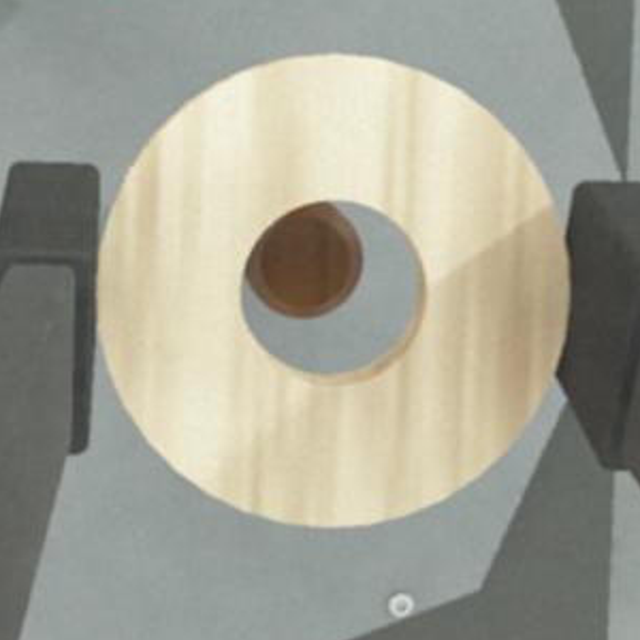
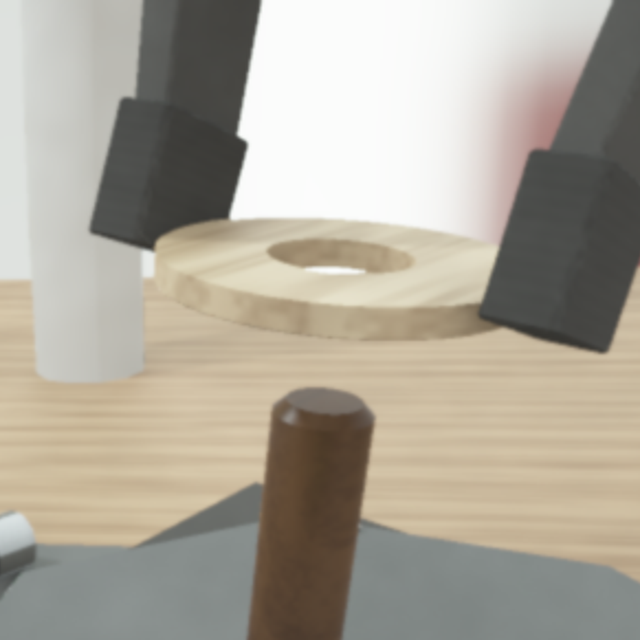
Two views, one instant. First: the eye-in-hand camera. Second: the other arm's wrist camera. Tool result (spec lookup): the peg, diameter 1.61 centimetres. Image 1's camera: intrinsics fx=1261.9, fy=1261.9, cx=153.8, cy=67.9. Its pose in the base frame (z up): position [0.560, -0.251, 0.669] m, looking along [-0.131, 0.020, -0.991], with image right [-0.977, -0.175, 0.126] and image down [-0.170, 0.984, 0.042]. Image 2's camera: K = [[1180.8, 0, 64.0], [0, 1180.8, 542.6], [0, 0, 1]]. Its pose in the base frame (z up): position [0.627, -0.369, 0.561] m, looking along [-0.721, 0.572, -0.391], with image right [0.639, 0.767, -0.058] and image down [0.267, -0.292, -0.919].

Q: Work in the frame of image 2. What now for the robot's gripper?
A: It's lined up and straight, so push it straight on.
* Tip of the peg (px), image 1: [305, 262]
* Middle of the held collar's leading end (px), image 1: [327, 284]
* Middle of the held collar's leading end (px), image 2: [336, 286]
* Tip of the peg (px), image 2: [324, 400]
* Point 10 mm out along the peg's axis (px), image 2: [332, 338]
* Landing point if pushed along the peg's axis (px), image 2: [321, 401]
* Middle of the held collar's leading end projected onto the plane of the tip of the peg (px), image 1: [306, 255]
